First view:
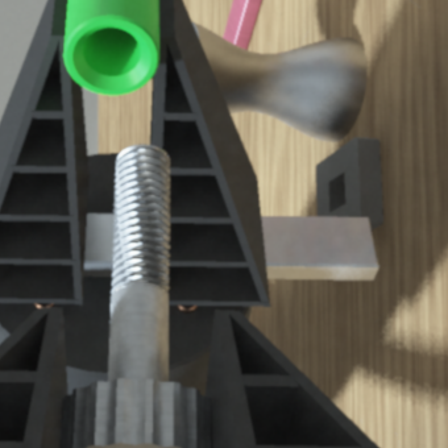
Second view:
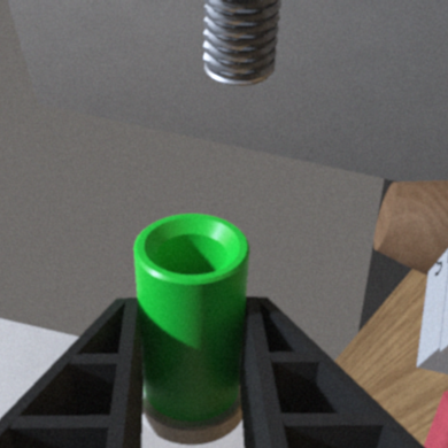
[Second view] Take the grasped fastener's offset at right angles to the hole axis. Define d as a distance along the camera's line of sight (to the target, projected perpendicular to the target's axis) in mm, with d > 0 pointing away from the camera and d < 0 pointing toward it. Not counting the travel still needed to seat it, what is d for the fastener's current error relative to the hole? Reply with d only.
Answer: 1.1

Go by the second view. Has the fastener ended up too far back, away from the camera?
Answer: Yes

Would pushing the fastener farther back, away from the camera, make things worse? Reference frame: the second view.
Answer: Yes

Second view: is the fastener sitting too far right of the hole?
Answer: yes

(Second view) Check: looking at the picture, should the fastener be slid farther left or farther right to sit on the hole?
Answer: Farther left

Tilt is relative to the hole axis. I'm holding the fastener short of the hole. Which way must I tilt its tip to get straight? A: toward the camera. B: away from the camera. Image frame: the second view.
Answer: A

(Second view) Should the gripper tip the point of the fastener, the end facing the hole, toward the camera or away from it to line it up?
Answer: Toward the camera
